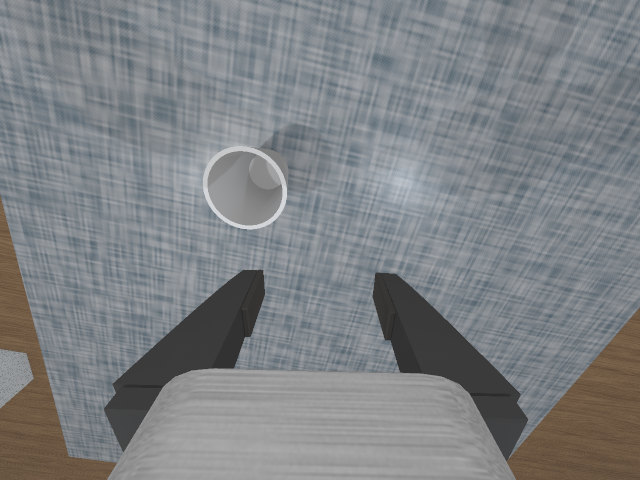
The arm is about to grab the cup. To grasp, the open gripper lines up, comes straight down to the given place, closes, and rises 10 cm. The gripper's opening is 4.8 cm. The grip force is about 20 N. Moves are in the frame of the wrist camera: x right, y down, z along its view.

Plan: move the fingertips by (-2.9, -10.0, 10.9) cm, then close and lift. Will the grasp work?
No.

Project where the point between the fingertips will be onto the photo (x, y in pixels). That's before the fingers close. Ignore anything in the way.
(285, 144)

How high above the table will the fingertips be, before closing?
5.9 cm

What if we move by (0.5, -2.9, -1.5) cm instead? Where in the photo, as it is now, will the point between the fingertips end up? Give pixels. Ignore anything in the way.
(333, 214)

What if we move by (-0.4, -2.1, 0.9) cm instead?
(310, 235)

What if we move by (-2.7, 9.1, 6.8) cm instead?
(281, 398)

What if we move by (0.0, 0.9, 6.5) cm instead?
(319, 281)

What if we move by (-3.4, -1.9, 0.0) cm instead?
(242, 239)

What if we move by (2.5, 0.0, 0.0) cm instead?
(376, 283)

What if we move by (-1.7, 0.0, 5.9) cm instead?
(293, 268)

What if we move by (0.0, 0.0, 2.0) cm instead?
(318, 277)
